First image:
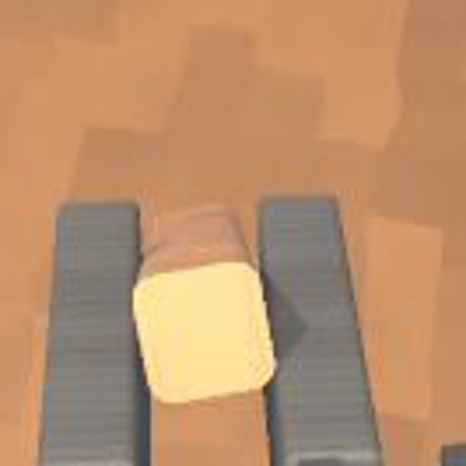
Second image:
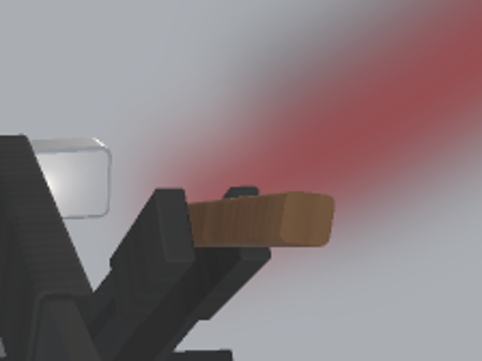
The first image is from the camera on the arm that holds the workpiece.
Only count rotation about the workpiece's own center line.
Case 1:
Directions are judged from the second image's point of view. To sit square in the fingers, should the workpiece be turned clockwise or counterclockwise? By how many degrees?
8° counterclockwise
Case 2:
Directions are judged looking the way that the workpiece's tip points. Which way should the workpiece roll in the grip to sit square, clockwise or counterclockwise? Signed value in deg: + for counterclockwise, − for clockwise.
-8
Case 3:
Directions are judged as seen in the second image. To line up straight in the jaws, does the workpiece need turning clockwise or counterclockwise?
counterclockwise
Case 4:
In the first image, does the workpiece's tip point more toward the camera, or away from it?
away
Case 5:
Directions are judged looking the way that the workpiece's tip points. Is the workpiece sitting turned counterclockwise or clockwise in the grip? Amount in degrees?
8° counterclockwise
